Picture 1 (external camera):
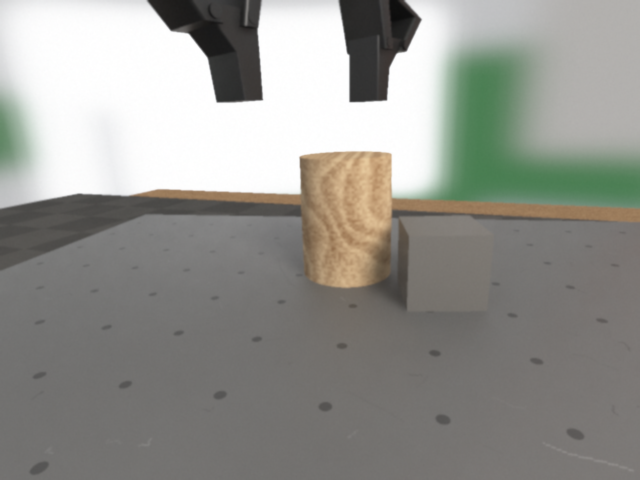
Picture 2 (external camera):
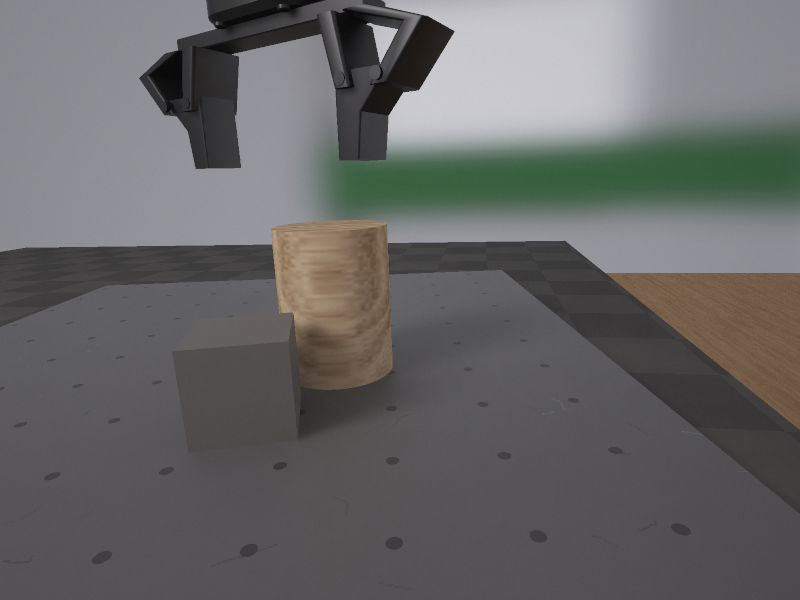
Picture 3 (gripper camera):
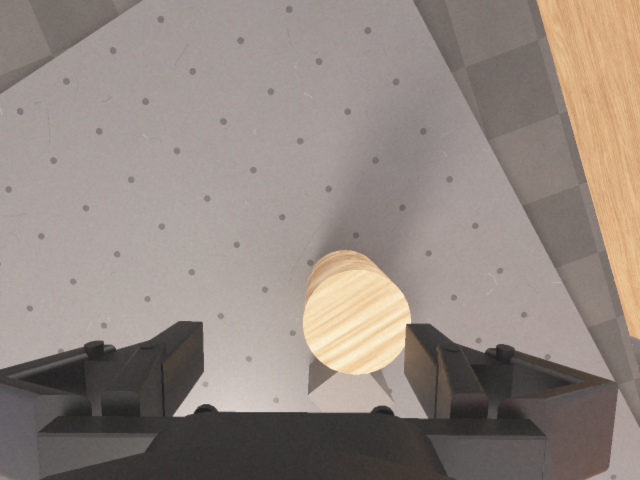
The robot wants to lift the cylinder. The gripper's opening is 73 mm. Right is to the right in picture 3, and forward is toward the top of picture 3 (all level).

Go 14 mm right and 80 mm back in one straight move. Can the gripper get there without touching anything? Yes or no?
Yes
